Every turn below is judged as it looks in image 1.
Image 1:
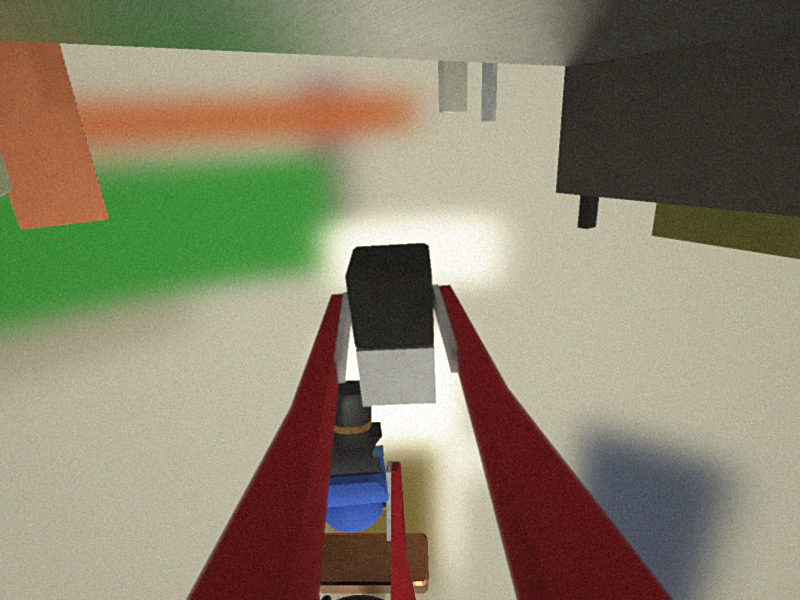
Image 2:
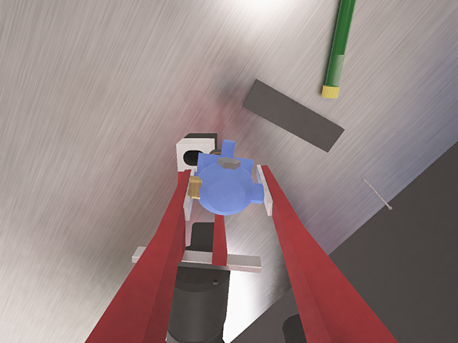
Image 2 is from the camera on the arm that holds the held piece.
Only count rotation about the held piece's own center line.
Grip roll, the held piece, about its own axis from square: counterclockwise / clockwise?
counterclockwise
